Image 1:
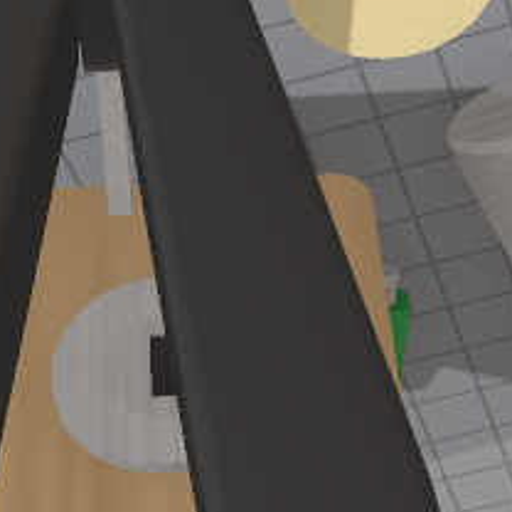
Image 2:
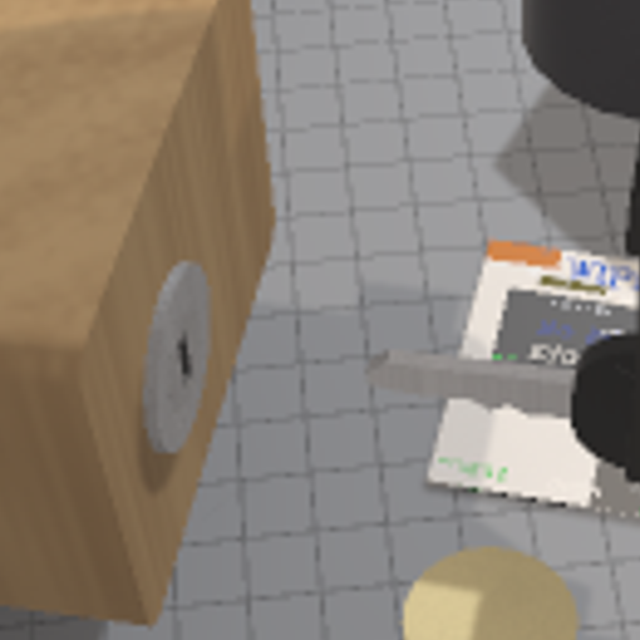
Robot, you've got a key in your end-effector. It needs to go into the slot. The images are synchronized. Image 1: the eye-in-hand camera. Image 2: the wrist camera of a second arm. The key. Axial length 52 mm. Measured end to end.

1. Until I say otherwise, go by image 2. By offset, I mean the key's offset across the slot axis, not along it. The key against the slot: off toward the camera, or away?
away
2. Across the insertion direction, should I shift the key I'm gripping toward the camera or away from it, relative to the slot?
I should shift it toward the camera.
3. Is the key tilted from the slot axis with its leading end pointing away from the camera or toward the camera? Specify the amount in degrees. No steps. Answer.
1° away
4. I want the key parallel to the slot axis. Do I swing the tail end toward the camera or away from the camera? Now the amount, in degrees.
1° away
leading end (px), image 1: [122, 205]
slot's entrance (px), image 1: [163, 365]
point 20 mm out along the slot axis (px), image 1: [155, 245]
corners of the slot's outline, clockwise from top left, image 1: [150, 335], [175, 334], [177, 395], [151, 397]
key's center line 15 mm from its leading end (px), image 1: [113, 105]
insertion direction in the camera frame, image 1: [0.00, 0.80, 0.60]
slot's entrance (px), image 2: [184, 358]
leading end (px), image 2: [367, 372]
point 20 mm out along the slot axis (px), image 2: [334, 376]
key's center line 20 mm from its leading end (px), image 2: [519, 389]
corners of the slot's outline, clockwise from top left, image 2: [183, 330], [191, 369], [185, 386], [177, 347]
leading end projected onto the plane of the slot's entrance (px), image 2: [193, 351]
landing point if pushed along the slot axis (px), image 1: [134, 348]
